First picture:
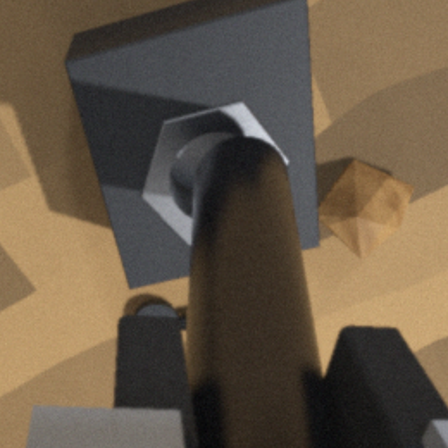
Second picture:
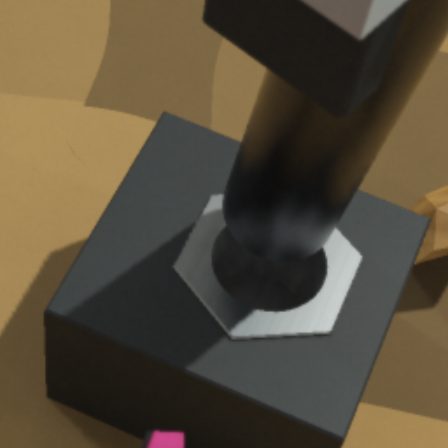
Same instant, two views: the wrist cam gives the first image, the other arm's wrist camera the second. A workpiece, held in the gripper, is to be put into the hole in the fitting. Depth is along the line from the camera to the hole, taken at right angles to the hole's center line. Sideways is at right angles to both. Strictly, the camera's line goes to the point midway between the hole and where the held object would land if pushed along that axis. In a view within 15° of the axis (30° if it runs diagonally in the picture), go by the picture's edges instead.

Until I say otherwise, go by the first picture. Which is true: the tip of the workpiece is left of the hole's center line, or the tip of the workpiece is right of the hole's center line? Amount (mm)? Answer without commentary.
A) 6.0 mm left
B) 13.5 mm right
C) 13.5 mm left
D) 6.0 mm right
D

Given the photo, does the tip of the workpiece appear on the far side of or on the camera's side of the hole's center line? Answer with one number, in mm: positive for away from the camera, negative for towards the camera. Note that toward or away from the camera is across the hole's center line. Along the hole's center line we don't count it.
-0.6

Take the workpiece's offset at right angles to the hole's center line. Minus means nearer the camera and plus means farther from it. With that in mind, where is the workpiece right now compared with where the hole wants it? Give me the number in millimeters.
-0.6 mm

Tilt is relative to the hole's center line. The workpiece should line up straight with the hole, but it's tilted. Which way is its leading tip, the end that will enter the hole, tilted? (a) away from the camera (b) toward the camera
b

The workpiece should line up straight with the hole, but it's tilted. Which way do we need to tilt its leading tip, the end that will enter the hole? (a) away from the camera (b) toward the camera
a

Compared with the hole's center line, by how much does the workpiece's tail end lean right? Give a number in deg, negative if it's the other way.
-9

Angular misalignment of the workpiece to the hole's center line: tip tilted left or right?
right
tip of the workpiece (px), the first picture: (240, 182)
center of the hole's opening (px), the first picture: (214, 179)
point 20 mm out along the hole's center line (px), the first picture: (224, 208)
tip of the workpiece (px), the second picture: (279, 208)
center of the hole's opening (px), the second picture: (269, 260)
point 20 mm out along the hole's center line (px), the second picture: (285, 206)
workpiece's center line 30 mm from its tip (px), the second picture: (311, 137)
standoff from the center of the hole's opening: 10.6 mm
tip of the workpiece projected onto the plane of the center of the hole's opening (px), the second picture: (271, 236)
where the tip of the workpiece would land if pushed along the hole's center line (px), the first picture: (234, 167)

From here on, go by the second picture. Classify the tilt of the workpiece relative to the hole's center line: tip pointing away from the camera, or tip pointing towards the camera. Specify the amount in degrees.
away, 9 degrees

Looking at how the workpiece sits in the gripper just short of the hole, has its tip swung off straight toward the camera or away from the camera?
Its tip has swung 9° away from the camera.
